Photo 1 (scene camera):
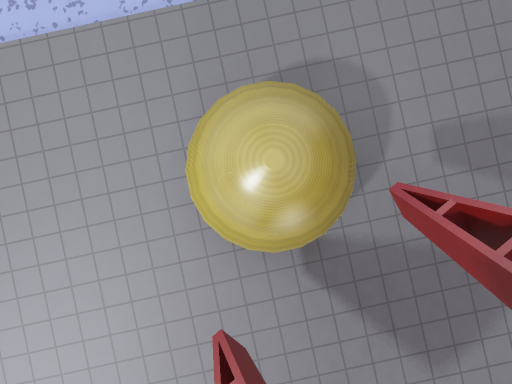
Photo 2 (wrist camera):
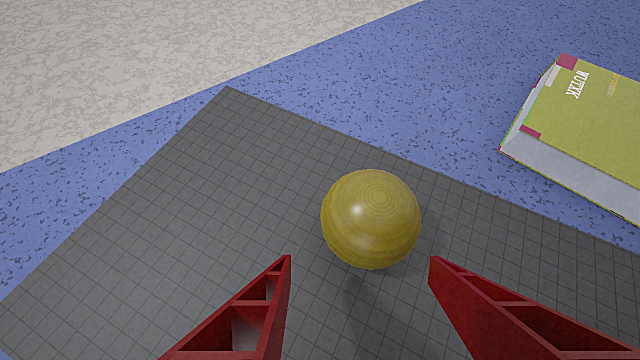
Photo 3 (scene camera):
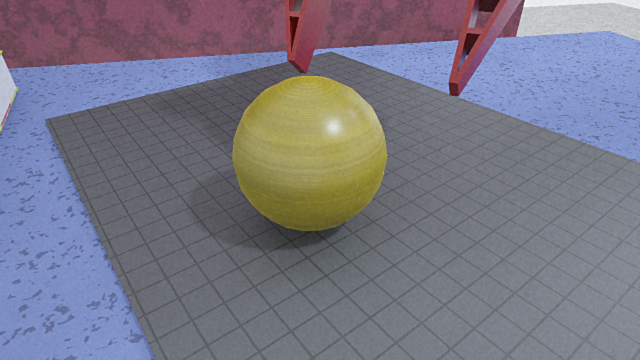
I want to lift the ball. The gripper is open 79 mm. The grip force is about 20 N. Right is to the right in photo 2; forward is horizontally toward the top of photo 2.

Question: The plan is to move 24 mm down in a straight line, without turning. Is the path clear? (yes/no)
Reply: yes
